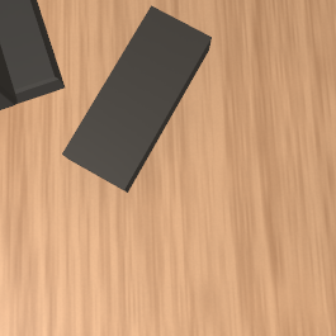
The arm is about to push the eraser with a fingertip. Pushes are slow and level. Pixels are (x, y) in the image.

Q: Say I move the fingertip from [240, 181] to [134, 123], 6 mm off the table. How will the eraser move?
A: It slides, and turns clockwise by about 30° (seen from above).
